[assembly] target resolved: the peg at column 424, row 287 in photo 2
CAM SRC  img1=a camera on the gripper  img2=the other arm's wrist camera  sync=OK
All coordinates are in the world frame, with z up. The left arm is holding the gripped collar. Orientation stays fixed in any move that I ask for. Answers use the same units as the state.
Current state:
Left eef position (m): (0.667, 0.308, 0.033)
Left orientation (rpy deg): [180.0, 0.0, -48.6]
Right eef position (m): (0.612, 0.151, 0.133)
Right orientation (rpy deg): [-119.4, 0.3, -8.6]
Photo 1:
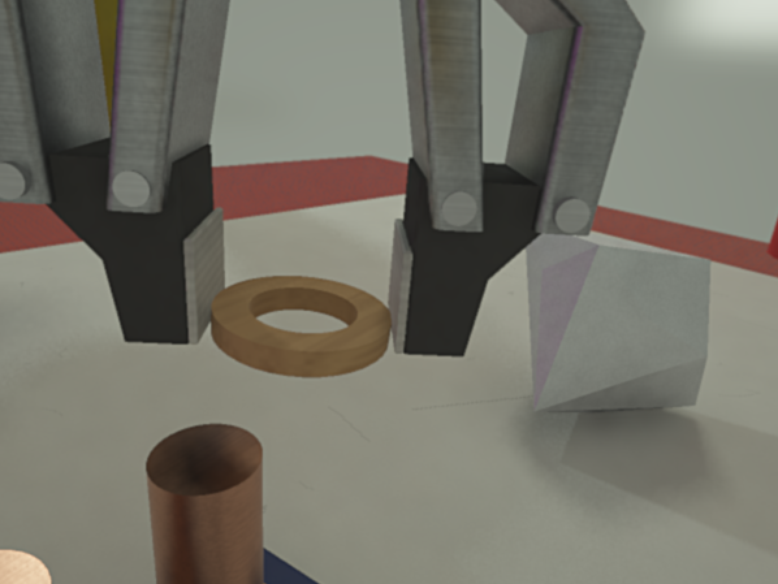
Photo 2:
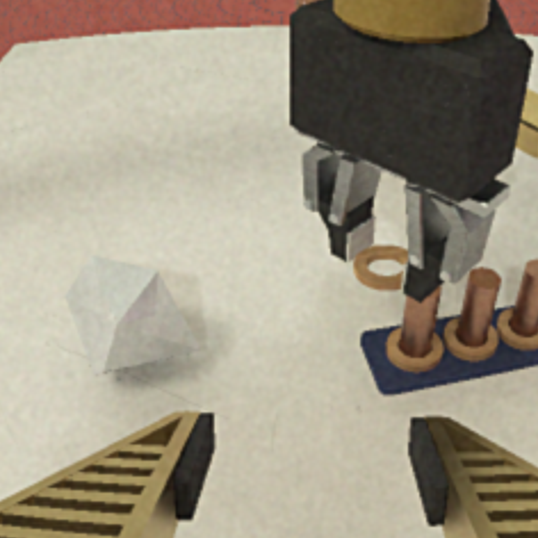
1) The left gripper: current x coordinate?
0.667 m
